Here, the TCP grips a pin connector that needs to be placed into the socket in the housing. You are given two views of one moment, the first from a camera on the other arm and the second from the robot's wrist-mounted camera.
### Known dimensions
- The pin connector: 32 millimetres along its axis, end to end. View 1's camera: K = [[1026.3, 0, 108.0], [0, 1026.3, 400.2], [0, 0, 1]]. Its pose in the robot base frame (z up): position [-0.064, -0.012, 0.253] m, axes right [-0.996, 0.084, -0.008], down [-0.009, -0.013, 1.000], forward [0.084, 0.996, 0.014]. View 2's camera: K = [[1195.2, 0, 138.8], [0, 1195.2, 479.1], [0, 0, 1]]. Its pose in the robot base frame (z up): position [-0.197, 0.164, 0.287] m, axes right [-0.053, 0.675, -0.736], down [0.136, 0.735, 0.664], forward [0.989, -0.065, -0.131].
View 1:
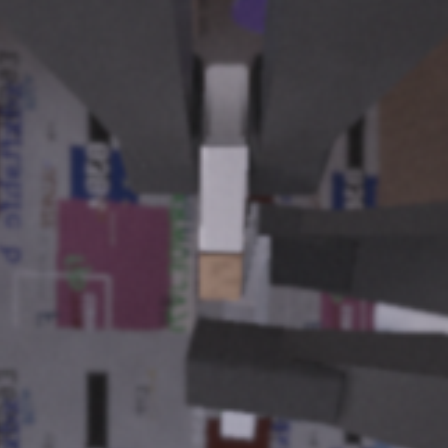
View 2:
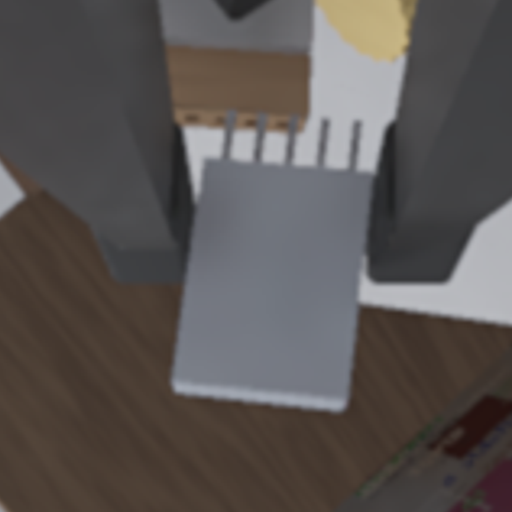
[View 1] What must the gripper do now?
Swing the pin connector's tail end 4° away from the viewer, pivoting on its tip. Twist it 8° clockwise, as seen from its tail end. Move the pin connector 4 mm to the left and 8 mm toward the viewer. Then slide it straight in.
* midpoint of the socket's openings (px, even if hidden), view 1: [221, 257]
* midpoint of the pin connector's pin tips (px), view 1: [248, 229]
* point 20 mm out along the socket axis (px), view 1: [218, 363]
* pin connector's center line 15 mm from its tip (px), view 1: [246, 314]
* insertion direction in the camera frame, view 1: [-0.05, -0.71, -0.70]
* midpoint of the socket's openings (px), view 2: [222, 121]
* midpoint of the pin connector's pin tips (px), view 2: [294, 117]
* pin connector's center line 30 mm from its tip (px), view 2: [261, 376]
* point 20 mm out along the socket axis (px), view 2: [213, 289]
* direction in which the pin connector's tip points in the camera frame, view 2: [0.14, -0.98, 0.16]
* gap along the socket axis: 1 mm
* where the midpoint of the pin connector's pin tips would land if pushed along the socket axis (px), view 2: [294, 111]
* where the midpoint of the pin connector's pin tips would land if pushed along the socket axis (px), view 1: [248, 225]
